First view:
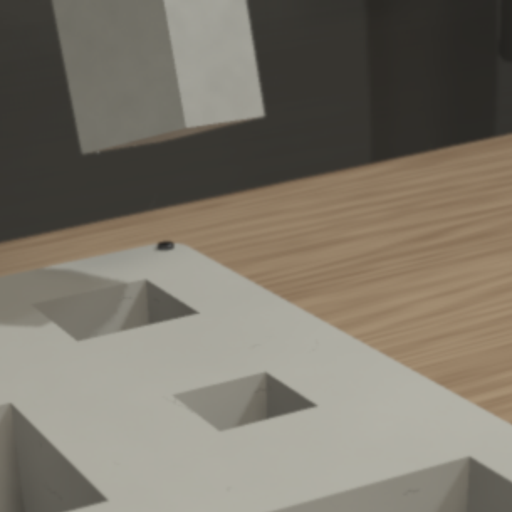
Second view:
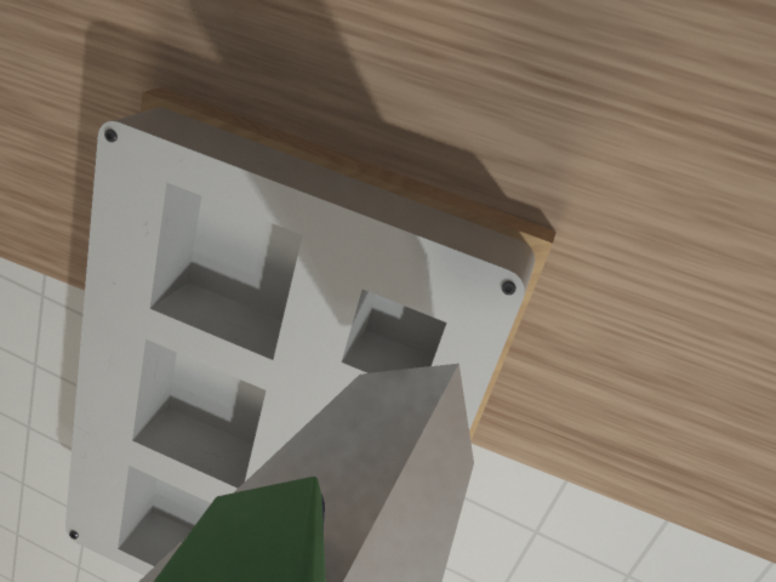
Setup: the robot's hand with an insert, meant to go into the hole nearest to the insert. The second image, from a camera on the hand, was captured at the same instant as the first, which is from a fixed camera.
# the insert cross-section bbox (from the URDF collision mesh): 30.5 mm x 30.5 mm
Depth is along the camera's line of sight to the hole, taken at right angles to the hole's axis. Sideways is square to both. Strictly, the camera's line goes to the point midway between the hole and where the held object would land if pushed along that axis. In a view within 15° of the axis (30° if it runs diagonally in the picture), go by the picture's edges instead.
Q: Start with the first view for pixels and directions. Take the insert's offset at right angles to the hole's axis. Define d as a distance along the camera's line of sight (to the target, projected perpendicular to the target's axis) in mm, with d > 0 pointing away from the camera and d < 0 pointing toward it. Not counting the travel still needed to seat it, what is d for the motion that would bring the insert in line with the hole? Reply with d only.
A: -8.7
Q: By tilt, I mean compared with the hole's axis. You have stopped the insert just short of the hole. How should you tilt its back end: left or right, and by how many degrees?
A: Right, 7°
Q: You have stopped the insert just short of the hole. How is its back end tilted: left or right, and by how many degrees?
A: Left, 7°
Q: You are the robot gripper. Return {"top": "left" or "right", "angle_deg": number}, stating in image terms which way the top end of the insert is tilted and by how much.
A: {"top": "left", "angle_deg": 7}
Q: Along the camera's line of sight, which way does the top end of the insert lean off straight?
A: Away from the camera
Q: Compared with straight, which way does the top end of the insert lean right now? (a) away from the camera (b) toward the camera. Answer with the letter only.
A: a
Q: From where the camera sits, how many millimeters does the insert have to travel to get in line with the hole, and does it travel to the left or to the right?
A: 17.0 mm, to the left
